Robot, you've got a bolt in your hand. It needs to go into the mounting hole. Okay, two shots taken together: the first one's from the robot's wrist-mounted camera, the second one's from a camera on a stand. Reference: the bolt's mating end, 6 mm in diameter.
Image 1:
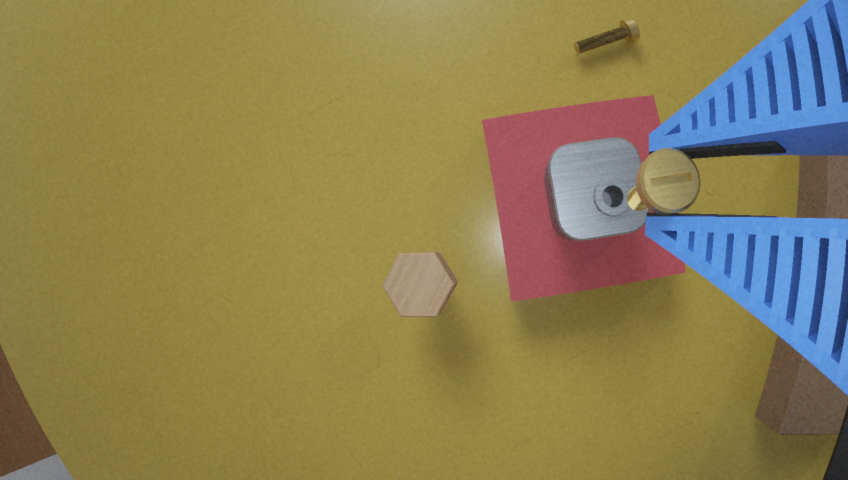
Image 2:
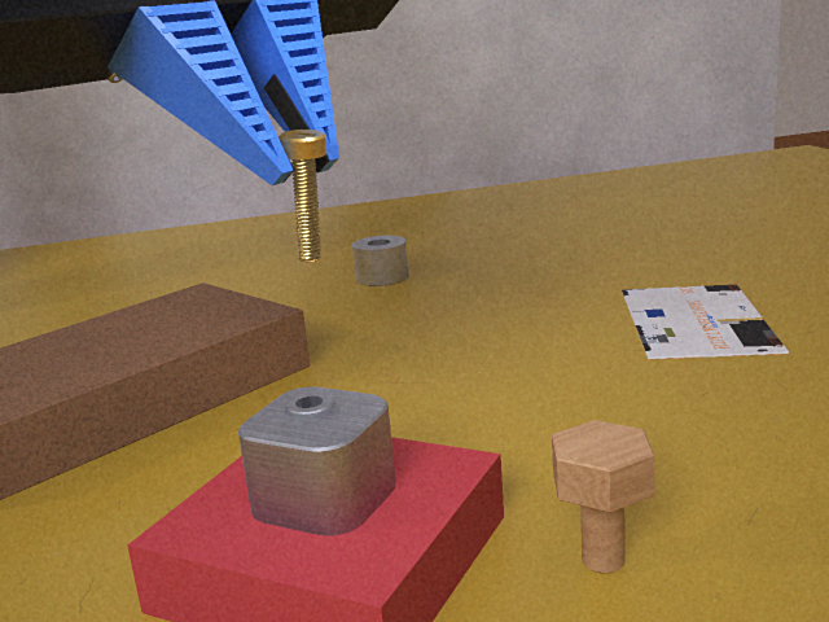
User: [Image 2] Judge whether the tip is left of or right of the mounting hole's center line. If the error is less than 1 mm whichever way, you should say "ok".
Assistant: Right
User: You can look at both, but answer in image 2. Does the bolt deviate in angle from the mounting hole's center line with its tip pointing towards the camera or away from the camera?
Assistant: Away
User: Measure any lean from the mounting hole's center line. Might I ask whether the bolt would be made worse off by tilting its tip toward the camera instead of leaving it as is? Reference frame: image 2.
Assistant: No
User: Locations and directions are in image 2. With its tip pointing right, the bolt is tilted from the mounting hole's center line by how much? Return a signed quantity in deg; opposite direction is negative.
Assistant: -2.9
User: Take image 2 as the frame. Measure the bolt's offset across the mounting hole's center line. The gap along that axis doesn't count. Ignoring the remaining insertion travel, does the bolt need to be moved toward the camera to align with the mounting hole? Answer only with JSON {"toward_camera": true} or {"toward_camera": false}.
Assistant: {"toward_camera": true}
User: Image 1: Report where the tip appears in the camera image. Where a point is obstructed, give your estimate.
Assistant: (637,199)
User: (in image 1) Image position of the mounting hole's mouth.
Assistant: (613,196)
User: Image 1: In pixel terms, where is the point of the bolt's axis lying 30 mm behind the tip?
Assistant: (669,180)
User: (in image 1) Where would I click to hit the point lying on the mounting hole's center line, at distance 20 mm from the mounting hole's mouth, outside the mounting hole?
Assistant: (628,189)
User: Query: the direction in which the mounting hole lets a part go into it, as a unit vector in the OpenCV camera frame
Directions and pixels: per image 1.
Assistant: [0.21, -0.01, 0.98]
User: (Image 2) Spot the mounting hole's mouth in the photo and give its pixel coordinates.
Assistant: (309,402)
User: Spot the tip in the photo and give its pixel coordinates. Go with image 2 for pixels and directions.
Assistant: (310,258)
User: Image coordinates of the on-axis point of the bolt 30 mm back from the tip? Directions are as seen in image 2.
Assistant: (302,140)
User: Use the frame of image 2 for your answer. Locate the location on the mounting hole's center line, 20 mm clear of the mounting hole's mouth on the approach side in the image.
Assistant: (300,331)
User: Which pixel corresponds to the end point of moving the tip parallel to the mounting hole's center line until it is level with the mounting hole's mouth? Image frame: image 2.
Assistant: (327,397)
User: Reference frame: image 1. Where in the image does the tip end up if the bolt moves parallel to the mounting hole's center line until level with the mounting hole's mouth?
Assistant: (605,209)
